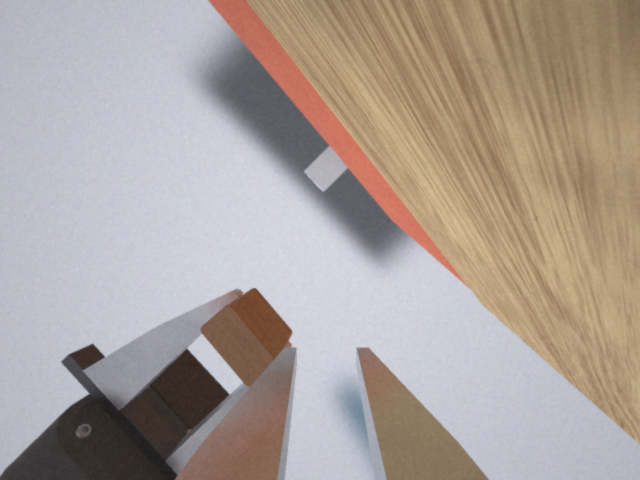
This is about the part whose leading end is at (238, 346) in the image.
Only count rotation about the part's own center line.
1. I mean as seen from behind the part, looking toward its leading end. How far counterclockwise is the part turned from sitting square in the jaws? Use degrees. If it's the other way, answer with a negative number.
3

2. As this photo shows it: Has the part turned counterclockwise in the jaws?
no

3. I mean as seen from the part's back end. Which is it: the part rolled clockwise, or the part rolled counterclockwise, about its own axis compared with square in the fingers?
counterclockwise

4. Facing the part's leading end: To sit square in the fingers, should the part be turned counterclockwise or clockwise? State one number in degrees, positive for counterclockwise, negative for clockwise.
3
